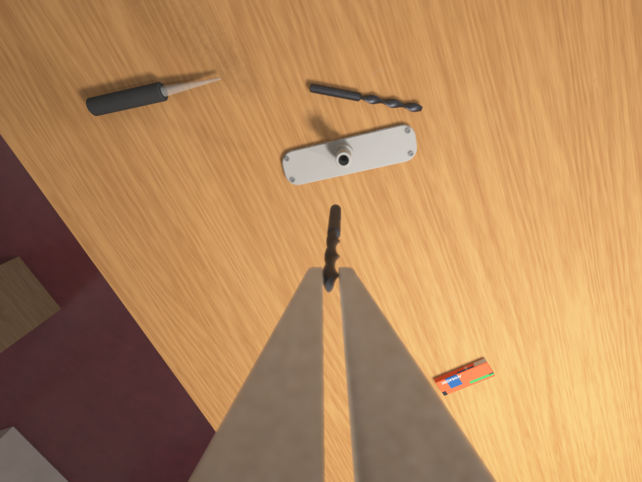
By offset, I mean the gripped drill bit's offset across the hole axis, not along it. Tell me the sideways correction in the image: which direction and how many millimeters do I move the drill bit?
Right, 3.4 mm

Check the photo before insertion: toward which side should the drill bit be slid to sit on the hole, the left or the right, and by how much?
The right, 3.4 mm

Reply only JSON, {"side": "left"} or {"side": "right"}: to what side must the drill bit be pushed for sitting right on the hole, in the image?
{"side": "right"}

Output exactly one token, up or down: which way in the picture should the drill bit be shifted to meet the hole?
up
